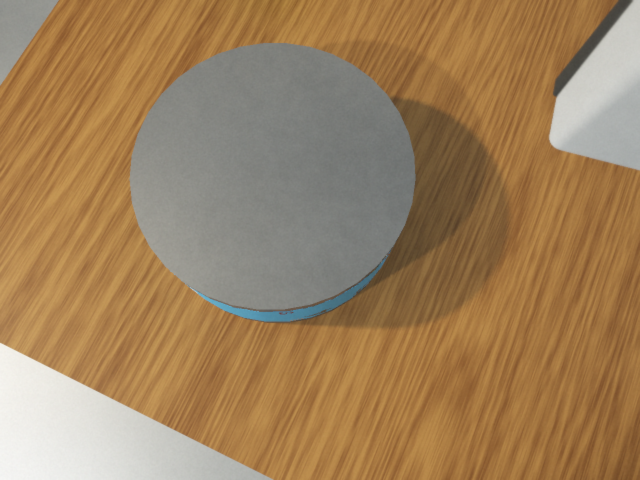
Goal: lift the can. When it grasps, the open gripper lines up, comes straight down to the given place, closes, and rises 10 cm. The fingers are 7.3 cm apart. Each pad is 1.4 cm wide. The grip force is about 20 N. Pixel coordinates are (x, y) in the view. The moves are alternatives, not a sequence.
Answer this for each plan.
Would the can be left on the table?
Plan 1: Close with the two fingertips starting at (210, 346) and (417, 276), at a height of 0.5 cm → Yes.
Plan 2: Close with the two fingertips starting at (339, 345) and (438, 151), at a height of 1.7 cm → Yes.
